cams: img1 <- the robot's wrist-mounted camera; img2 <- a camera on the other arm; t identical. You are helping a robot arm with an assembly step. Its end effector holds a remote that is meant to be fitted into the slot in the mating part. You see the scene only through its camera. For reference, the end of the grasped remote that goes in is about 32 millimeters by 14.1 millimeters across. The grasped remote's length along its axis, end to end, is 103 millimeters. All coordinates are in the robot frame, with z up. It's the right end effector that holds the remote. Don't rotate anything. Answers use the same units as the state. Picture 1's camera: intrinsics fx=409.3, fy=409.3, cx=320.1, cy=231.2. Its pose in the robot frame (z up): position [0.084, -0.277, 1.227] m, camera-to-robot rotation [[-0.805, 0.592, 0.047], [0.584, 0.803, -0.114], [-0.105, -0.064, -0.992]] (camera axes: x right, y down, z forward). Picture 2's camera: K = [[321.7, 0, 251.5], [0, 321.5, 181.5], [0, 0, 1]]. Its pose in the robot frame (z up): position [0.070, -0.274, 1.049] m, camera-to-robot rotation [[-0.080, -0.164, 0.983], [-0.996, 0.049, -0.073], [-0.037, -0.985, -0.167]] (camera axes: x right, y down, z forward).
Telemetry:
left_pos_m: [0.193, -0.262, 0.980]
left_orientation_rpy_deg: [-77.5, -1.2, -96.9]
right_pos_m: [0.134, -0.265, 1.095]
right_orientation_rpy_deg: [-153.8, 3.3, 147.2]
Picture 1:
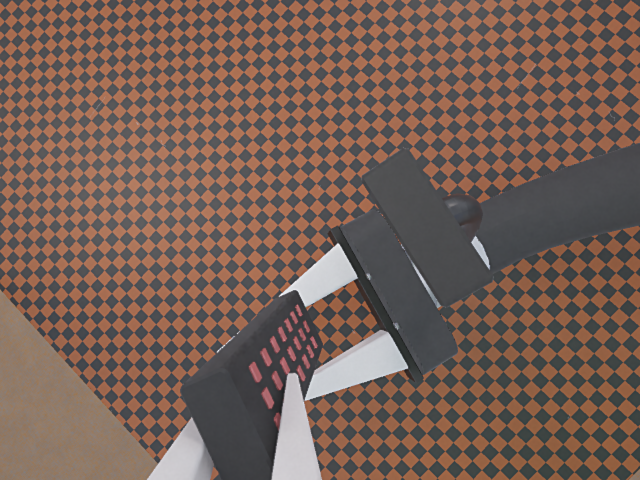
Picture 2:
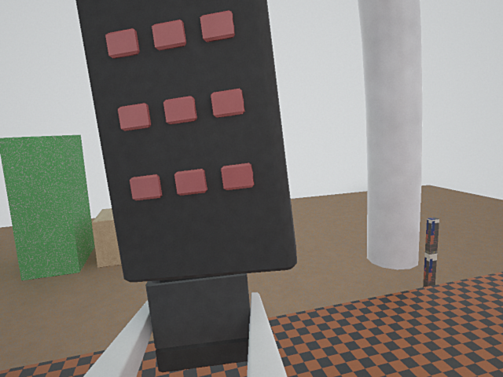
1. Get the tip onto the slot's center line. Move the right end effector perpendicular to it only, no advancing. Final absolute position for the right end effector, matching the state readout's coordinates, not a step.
[0.192, -0.254, 1.094]
